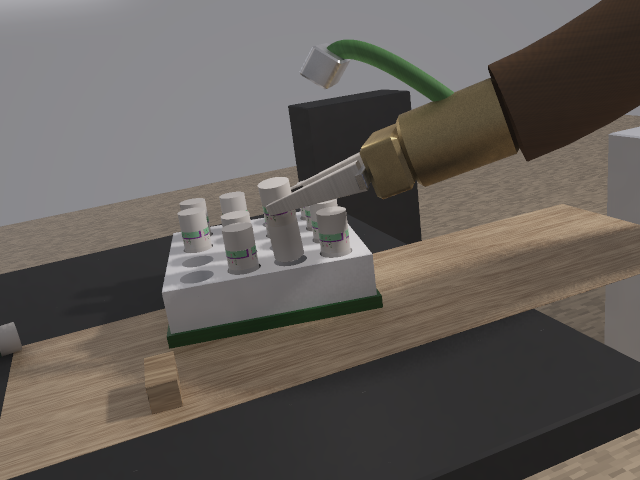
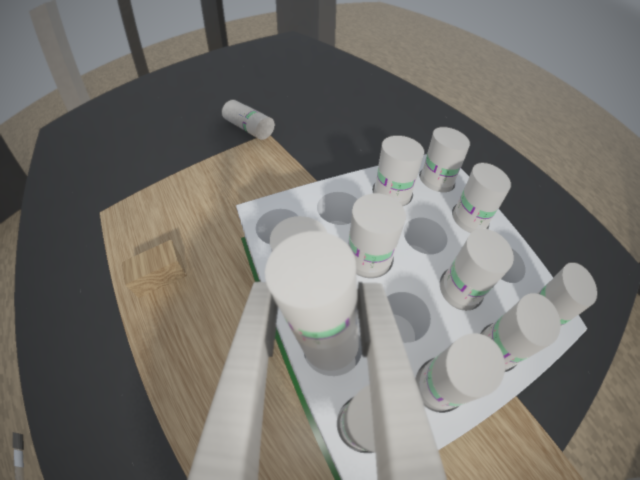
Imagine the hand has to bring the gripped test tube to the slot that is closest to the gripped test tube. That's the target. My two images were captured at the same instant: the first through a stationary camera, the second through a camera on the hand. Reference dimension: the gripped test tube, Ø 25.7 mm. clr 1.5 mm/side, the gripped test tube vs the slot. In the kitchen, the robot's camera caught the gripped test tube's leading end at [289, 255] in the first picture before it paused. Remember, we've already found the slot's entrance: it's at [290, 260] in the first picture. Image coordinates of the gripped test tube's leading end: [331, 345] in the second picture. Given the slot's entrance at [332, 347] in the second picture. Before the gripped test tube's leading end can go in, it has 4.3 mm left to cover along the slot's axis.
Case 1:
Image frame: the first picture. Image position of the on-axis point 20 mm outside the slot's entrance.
[287, 238]
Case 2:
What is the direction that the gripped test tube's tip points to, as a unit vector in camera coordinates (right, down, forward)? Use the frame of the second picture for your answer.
[0.12, 0.61, 0.78]
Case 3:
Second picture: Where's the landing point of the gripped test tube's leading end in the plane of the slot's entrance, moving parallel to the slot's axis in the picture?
[330, 347]
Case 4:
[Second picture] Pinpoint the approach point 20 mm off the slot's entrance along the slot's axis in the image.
[334, 333]
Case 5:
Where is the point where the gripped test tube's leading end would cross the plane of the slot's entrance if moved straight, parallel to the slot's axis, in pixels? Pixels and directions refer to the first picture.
[290, 260]
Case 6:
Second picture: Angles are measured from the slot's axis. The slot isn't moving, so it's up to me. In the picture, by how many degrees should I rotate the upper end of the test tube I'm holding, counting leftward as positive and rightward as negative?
-7°
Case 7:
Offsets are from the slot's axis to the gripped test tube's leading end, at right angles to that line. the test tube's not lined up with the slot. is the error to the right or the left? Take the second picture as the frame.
to the left
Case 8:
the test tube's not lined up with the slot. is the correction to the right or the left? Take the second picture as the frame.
to the right
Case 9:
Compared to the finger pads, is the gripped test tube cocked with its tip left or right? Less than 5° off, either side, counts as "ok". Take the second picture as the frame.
right
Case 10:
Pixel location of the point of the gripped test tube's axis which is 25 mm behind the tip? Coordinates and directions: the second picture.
[325, 325]
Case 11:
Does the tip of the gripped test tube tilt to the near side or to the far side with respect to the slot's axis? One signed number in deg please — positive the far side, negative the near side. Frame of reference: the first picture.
6
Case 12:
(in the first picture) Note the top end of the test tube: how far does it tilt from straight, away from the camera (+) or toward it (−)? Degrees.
-6°
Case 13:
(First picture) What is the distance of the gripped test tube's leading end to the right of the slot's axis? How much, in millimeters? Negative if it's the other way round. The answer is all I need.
-0.2
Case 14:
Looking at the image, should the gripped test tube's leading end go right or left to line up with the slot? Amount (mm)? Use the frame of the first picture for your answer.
0.2 mm right
